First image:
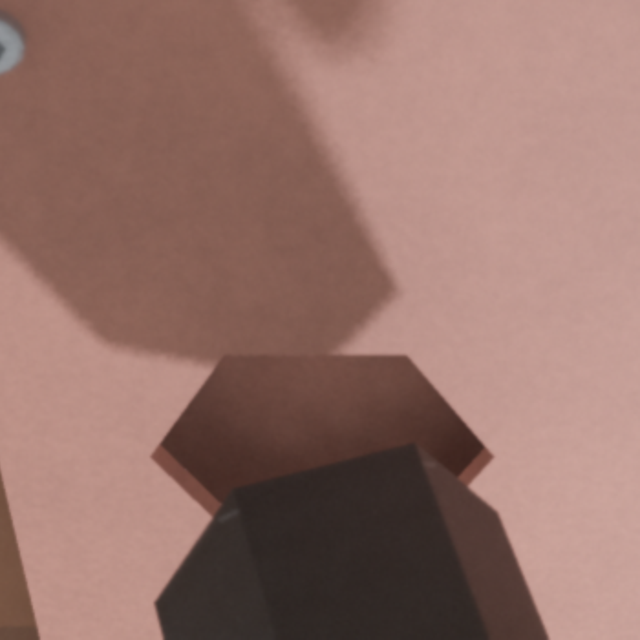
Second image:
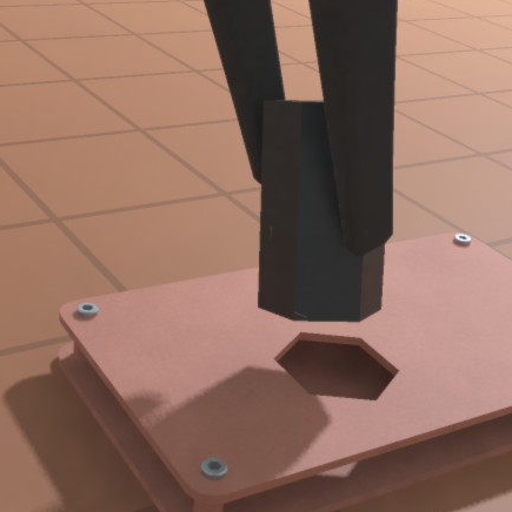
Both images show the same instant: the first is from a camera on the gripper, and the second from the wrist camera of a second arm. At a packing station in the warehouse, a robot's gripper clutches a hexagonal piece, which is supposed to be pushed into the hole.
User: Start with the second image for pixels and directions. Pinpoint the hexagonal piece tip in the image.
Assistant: (319, 308)
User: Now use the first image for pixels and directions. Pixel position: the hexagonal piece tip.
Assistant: (329, 556)
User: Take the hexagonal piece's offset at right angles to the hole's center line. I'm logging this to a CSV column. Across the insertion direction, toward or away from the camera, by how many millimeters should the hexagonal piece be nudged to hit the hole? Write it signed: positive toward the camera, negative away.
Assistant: -6.1
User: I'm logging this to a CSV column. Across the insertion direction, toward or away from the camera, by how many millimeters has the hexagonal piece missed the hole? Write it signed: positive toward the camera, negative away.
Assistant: 6.1
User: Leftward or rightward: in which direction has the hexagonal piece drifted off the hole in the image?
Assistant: Rightward
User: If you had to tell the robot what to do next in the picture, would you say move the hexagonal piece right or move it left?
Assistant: I'd say move it left.
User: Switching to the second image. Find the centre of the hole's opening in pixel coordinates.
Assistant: (336, 364)
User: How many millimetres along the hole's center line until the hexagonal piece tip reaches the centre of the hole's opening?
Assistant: 13.6 mm
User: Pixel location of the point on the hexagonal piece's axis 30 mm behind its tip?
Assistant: (326, 150)
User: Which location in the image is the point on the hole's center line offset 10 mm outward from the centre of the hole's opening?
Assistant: (345, 322)
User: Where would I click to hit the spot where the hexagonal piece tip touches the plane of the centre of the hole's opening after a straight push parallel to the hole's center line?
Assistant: (308, 367)
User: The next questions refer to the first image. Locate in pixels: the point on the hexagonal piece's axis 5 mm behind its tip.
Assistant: (350, 619)
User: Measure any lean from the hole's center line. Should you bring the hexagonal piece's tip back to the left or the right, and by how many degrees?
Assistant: The right, 18°
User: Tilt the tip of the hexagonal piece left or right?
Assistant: Right
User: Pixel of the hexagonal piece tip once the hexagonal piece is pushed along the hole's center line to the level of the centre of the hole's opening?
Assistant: (337, 402)
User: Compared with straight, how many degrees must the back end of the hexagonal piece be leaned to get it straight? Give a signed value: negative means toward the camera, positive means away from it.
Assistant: -3°
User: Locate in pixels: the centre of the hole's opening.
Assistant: (322, 457)
